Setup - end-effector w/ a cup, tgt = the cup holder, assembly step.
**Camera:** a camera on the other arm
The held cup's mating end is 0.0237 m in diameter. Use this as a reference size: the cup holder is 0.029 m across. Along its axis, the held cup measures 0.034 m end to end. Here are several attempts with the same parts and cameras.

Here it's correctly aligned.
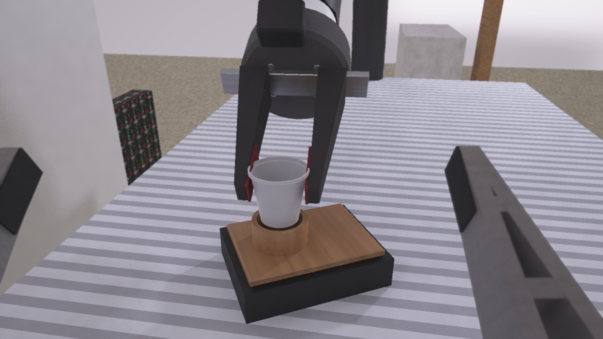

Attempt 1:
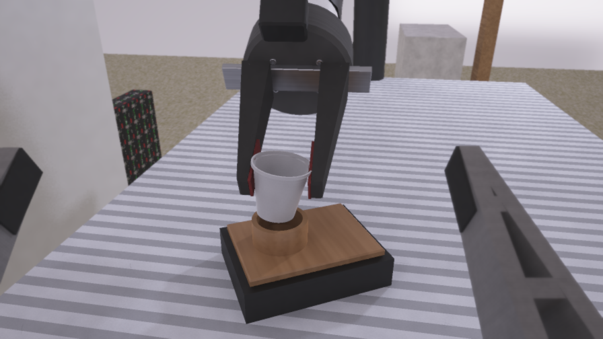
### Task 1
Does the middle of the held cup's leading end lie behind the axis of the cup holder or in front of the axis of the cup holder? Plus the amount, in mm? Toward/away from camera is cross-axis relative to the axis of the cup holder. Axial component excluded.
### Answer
0 mm
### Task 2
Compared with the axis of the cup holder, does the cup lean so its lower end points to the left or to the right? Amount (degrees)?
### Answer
8 degrees left
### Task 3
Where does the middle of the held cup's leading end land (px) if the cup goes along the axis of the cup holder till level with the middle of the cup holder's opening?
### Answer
[275, 218]

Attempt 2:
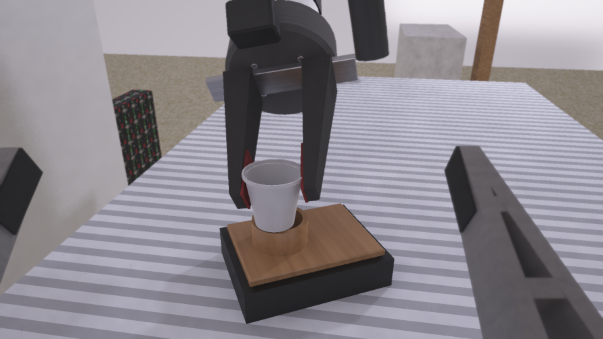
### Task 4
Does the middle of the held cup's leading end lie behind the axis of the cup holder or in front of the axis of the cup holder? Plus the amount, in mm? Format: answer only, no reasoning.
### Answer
5 mm in front
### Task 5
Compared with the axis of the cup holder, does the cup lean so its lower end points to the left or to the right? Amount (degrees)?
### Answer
0 degrees
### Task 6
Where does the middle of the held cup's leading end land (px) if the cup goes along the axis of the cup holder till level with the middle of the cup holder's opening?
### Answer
[274, 222]

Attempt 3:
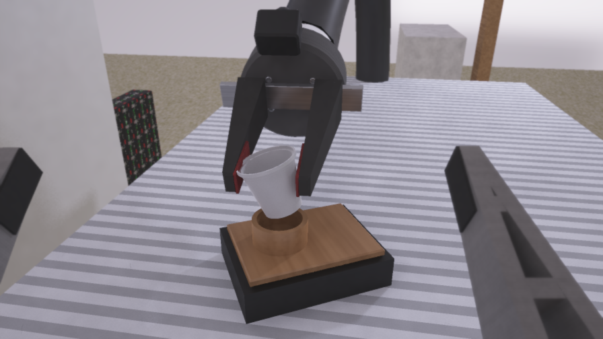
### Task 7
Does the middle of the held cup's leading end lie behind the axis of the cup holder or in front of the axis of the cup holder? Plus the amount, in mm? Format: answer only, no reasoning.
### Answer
1 mm in front
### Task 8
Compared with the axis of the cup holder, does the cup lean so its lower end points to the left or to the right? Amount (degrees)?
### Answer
17 degrees right
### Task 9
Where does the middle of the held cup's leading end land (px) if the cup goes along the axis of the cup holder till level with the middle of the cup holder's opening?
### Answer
[283, 218]

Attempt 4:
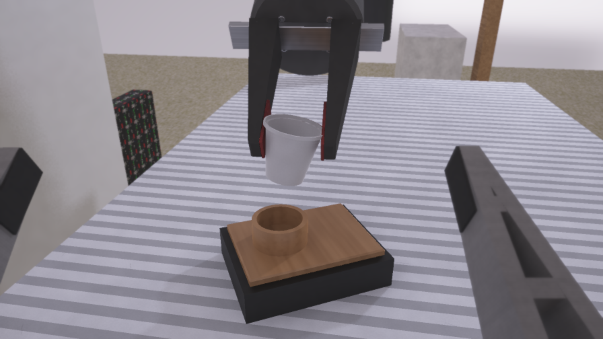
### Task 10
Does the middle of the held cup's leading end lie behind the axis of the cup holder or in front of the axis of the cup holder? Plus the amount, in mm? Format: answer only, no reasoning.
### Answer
6 mm behind
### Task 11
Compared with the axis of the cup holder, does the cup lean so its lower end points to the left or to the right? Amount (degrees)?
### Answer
11 degrees left
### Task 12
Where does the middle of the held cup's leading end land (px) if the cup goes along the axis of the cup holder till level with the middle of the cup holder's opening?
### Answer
[284, 213]

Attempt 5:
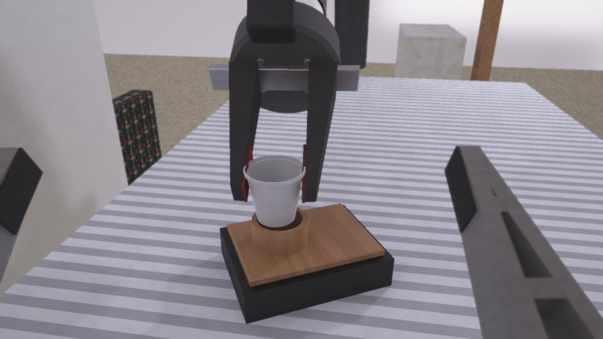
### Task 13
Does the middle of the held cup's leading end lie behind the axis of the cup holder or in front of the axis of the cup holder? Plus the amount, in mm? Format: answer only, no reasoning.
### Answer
1 mm behind
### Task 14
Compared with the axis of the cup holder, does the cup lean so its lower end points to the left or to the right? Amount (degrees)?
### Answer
1 degree right
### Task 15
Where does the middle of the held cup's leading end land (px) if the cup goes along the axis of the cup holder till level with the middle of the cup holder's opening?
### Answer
[276, 217]
